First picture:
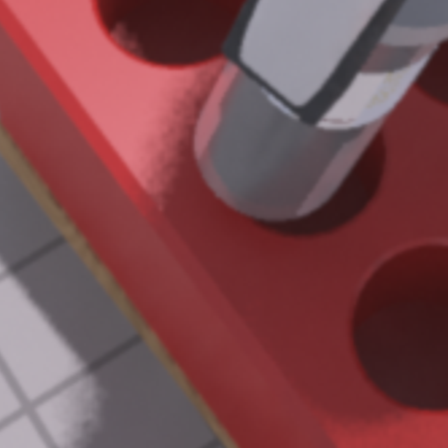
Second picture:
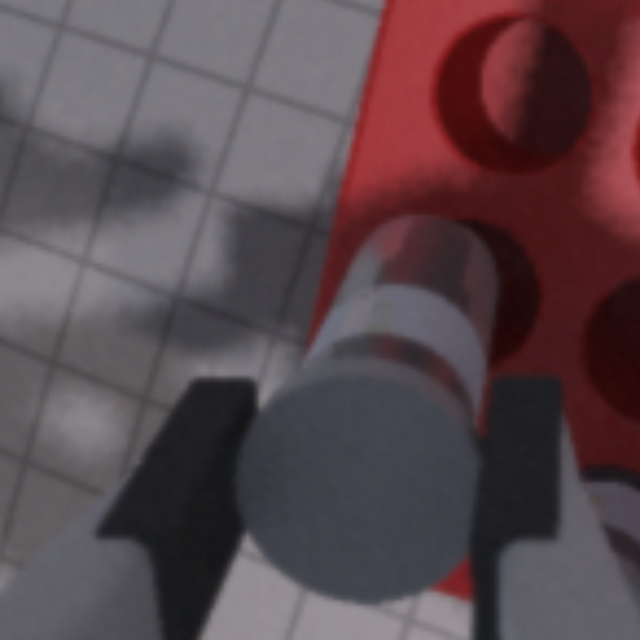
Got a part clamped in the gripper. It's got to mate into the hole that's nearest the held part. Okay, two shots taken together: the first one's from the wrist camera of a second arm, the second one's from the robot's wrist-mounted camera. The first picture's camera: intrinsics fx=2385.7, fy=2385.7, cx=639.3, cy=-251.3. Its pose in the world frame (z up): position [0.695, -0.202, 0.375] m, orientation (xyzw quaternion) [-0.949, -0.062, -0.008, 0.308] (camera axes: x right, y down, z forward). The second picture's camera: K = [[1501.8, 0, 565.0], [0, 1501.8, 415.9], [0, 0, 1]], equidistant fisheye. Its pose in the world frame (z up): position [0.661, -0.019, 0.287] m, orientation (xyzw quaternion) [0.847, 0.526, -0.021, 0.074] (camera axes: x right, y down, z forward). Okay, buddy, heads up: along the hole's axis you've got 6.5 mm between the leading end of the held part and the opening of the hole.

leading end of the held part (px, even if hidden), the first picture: (270, 147)
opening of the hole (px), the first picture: (304, 152)
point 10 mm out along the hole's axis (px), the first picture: (307, 129)
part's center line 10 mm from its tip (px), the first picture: (286, 121)
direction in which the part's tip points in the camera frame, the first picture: [-0.34, 0.49, 0.80]
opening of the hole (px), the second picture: (463, 295)
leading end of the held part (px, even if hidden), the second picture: (424, 283)
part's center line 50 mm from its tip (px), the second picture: (383, 415)
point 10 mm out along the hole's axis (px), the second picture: (447, 309)
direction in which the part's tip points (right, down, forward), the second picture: [0.01, -0.38, 0.93]
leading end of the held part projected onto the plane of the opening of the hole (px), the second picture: (435, 275)
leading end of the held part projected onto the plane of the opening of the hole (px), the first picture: (268, 162)
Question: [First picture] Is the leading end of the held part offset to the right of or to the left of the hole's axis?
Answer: left
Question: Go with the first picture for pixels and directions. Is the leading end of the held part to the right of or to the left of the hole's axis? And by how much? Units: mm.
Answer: left, 4.7 mm
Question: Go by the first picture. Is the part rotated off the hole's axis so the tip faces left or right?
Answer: left
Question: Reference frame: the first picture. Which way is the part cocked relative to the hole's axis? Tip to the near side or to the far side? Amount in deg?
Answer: near side, 4°
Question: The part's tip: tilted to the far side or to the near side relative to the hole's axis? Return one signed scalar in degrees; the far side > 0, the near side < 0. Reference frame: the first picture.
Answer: -4
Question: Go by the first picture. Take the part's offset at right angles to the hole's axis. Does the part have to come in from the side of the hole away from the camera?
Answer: No
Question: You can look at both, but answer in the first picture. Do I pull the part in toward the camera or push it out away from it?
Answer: Push it out away from the camera, 1.9 mm.
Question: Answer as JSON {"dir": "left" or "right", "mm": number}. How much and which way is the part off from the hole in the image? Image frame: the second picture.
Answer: {"dir": "left", "mm": 4.1}
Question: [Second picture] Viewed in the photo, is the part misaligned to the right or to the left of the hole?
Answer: Left
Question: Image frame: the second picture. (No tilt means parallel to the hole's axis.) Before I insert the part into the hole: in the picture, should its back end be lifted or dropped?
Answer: Lifted
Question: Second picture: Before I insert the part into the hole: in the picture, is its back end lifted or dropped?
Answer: Dropped
